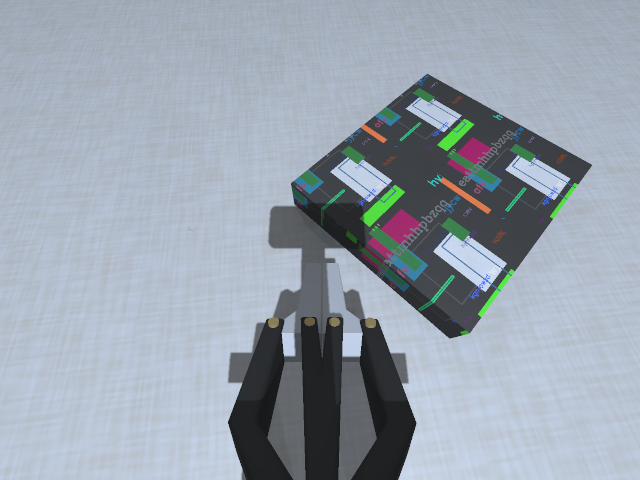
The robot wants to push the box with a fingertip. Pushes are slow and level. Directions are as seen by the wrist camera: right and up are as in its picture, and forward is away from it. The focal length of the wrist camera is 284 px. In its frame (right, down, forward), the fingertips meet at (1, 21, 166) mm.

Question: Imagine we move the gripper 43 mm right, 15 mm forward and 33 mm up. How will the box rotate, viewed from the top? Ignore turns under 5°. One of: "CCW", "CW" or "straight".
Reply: straight

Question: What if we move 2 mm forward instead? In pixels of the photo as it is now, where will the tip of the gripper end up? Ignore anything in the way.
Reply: (322, 275)
